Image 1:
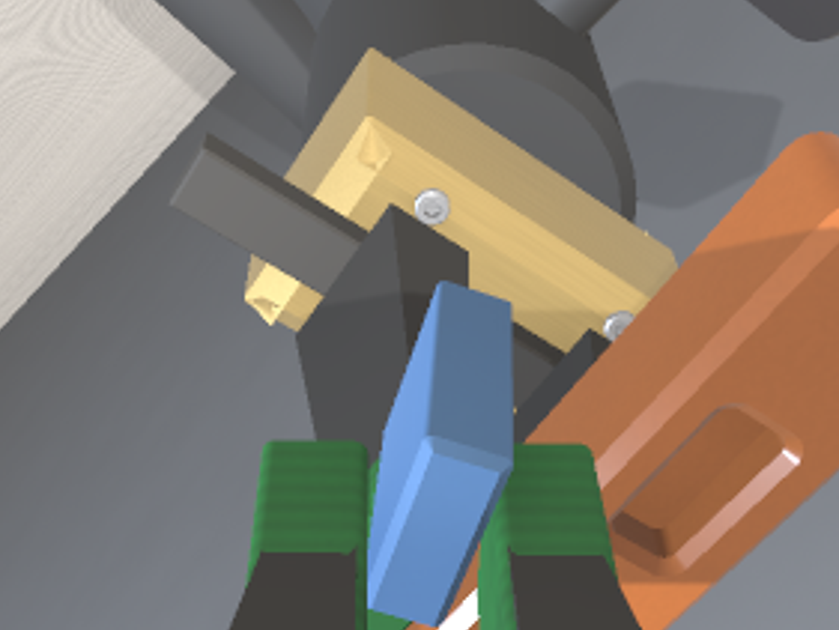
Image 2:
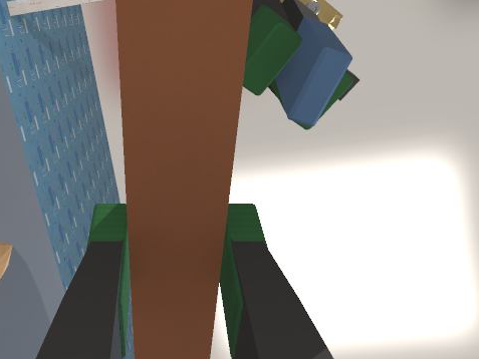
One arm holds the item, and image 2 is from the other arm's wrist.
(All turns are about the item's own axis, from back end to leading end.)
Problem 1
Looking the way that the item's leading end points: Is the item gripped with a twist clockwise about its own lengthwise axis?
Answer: Yes
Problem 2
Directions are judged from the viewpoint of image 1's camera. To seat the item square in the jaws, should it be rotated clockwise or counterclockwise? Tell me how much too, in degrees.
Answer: Counterclockwise, 16°
